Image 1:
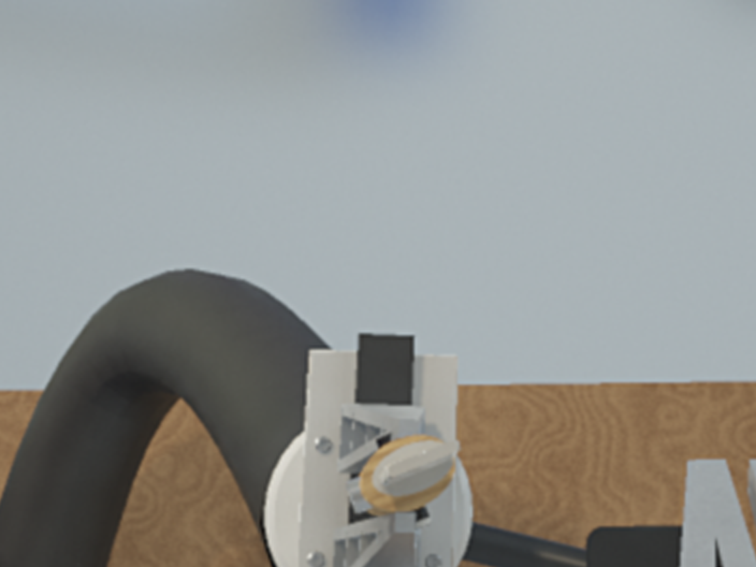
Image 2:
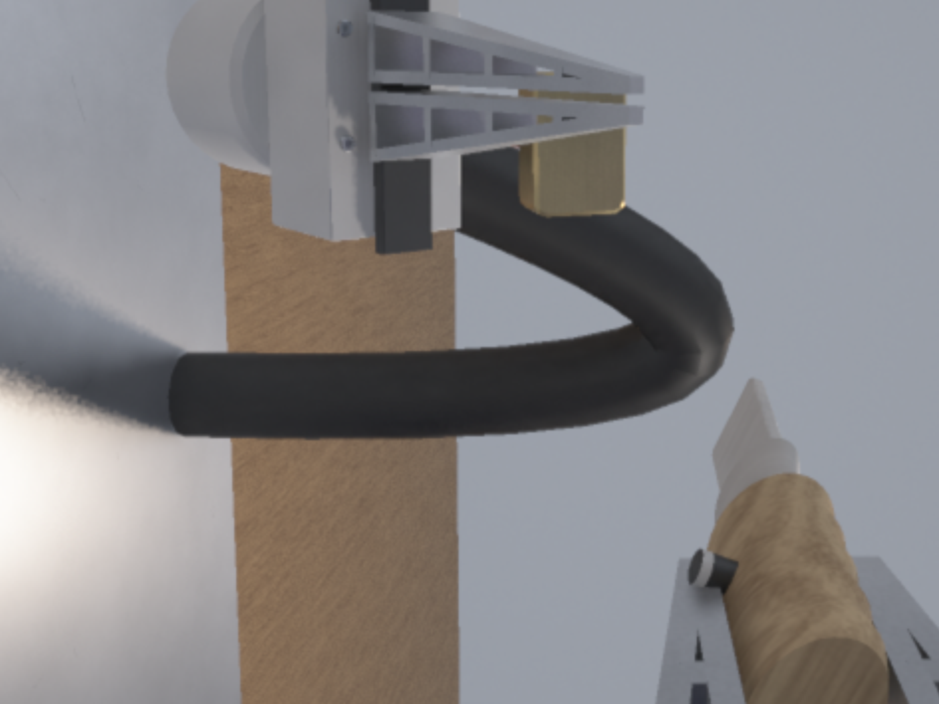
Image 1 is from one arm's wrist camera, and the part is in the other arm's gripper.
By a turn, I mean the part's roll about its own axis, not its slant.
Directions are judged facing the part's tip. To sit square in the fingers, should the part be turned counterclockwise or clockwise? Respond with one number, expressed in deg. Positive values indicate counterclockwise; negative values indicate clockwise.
-23
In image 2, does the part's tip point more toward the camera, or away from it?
away
